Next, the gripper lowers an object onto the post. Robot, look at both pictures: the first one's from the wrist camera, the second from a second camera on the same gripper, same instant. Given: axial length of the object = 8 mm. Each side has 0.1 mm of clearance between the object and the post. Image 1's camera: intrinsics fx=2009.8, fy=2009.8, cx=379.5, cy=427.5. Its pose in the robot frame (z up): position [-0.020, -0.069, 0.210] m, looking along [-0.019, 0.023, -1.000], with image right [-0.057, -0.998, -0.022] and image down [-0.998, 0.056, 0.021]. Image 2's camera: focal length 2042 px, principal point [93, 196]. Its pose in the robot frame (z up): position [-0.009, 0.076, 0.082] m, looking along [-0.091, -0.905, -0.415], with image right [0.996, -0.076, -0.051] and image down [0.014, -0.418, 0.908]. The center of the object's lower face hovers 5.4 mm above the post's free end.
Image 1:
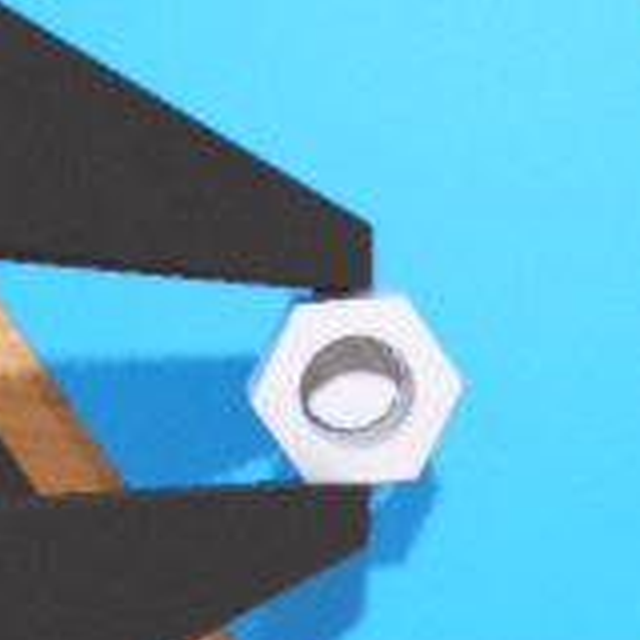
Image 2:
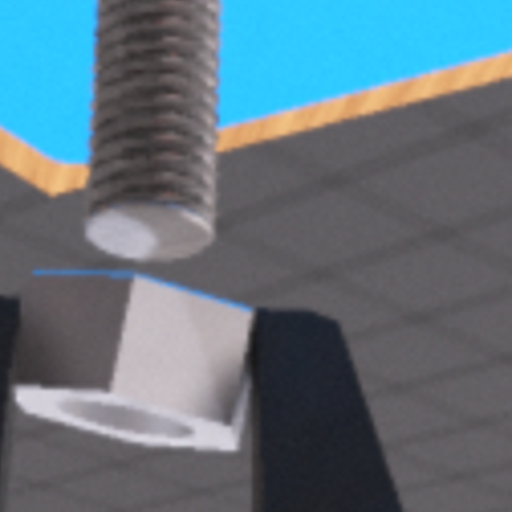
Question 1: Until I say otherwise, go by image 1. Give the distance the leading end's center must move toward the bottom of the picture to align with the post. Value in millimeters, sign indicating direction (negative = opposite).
0

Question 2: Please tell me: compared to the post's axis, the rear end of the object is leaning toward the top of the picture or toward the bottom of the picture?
down

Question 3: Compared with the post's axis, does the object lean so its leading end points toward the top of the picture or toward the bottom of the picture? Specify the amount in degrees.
up, 9°
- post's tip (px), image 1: [348, 378]
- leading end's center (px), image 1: [346, 377]
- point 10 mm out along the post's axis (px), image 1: [344, 378]
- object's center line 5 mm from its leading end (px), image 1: [353, 386]
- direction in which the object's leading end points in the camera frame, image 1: [-0.12, -0.17, 0.98]
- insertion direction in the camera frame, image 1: [0.02, -0.02, 1.00]
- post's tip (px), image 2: [149, 236]
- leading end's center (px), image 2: [147, 305]
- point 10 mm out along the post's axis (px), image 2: [143, 364]
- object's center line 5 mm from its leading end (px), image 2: [133, 371]
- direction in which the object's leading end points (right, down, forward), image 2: [0.20, -0.94, 0.27]
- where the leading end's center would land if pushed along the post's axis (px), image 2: [150, 236]
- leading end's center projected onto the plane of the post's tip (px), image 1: [349, 378]

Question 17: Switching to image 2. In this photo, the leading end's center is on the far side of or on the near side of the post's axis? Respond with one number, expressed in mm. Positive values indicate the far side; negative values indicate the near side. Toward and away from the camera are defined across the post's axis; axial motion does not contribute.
0

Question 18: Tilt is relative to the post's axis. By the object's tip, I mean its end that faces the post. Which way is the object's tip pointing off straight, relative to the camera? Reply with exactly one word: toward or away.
toward

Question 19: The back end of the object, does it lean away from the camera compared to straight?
Yes
